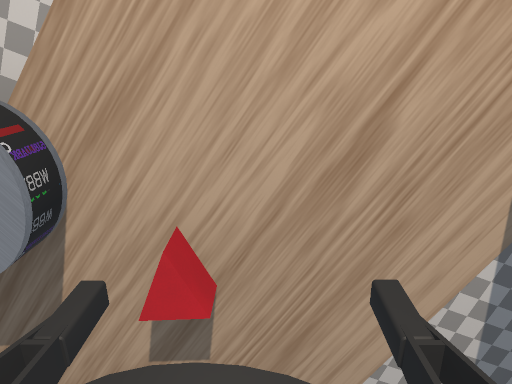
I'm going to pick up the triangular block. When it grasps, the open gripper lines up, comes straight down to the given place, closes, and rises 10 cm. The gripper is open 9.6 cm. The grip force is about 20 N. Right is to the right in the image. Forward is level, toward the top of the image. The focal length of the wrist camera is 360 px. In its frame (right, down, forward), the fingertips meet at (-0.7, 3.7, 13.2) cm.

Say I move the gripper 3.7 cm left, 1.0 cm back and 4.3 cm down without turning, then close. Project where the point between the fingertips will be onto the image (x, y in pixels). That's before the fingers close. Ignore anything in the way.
(169, 255)

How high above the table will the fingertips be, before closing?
1.9 cm

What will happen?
It's held firmly, and lifts cleanly.

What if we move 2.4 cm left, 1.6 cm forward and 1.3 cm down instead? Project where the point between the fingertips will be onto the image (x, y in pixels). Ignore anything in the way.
(176, 235)

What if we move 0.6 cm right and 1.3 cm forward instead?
(255, 262)

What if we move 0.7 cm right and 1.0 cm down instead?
(257, 277)

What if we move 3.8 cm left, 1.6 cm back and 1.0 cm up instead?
(131, 345)

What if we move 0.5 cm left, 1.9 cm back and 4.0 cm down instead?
(234, 277)
